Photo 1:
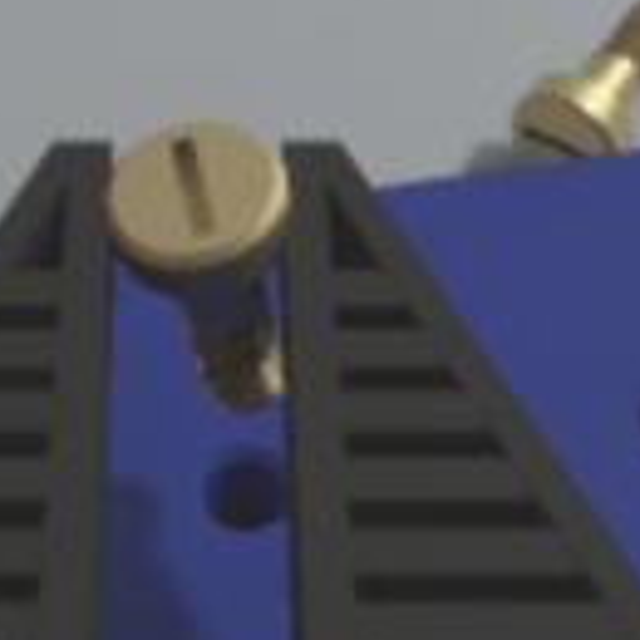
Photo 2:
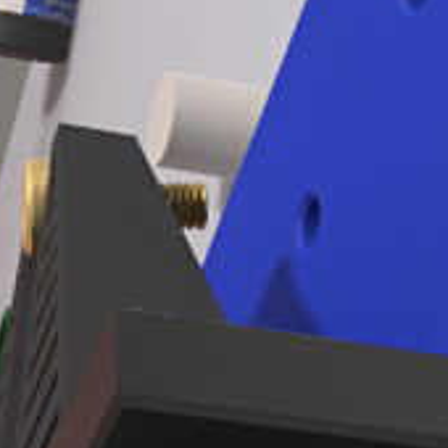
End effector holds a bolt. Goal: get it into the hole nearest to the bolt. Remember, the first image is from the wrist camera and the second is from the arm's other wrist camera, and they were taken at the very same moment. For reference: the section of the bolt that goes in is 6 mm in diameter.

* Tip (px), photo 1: x=247, y=377
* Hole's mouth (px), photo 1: x=244, y=488
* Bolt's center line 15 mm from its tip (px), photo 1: x=210, y=248
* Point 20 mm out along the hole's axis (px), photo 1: x=248, y=314
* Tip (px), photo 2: x=203, y=206
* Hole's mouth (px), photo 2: x=306, y=223
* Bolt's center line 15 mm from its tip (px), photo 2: x=79, y=207
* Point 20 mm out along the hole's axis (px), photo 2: x=149, y=197
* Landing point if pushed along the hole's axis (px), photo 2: x=306, y=223
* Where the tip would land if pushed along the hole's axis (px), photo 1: x=244, y=488

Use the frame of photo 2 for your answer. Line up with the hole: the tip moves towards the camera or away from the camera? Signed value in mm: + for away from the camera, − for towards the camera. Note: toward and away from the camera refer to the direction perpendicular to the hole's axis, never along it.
0.0

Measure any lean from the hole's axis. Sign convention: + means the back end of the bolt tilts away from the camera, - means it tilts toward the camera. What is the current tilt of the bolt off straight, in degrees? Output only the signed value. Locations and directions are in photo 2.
+5

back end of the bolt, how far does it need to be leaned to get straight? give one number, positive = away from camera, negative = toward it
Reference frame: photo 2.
-5°

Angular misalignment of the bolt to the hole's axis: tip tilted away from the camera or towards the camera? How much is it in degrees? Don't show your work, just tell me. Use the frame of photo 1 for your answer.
5° away
